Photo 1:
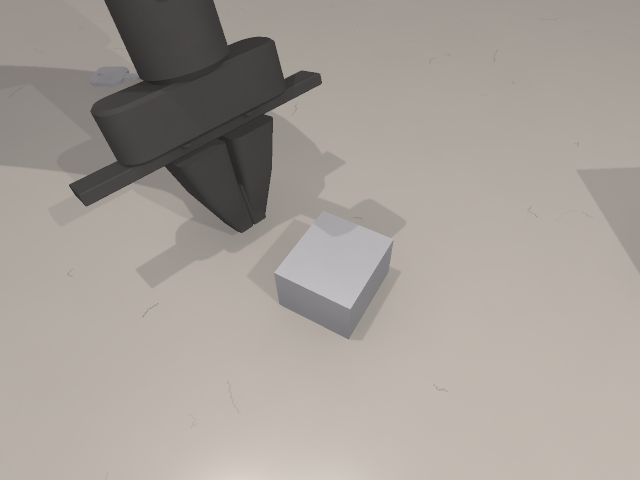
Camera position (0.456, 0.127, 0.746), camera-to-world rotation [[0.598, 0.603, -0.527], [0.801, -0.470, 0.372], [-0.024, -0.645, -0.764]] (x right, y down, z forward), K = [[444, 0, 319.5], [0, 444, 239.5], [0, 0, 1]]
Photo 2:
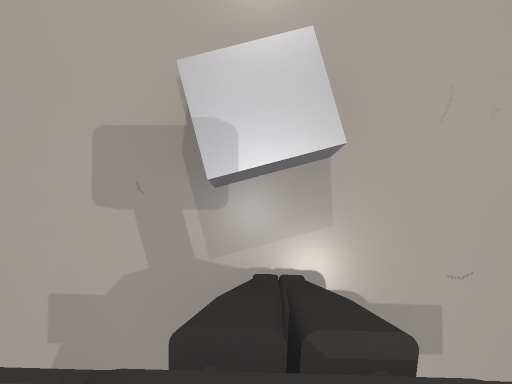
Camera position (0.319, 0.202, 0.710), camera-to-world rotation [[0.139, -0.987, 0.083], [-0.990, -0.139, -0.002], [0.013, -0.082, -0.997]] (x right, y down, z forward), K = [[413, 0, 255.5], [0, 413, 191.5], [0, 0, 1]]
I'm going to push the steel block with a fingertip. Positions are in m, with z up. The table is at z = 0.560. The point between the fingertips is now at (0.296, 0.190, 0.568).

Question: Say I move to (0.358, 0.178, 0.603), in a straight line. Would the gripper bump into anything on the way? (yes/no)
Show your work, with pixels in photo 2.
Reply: Path of the gripper's tip: (277, 299) to (360, 94)
Height above the table: 0.008 m to 0.043 m
Nothing is in the way.
Answer: no
